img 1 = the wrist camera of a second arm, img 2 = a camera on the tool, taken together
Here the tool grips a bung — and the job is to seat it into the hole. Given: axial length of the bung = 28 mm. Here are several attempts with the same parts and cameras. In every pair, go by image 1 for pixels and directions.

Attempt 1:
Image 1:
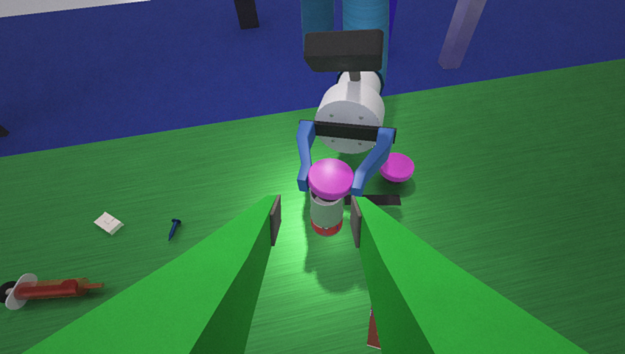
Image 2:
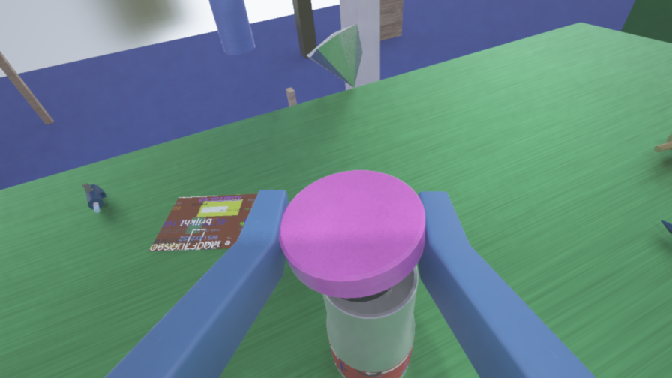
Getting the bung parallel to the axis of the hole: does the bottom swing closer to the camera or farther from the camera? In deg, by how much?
1.4° closer
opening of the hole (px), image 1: [326, 191]
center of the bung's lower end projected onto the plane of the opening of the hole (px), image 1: [328, 192]

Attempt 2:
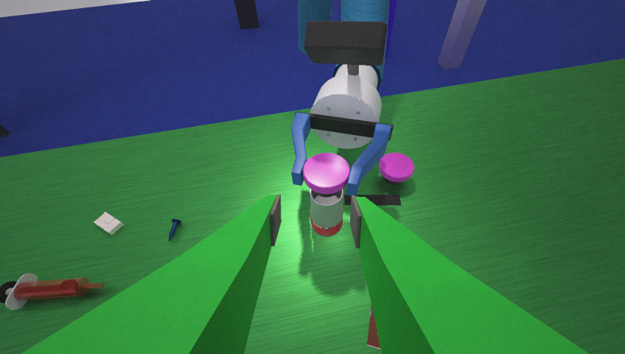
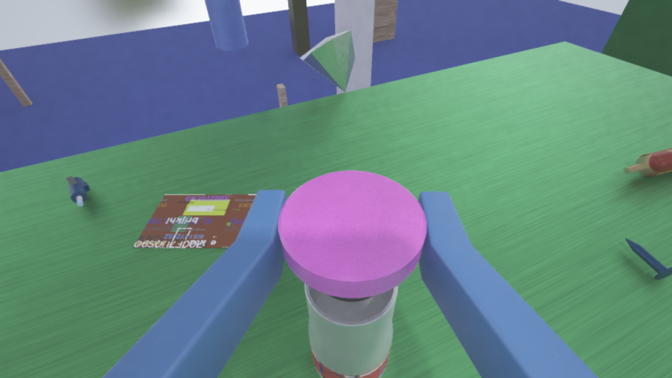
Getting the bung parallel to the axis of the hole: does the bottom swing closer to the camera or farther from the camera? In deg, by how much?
0.0°
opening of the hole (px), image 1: [326, 191]
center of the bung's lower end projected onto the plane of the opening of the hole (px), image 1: [326, 191]
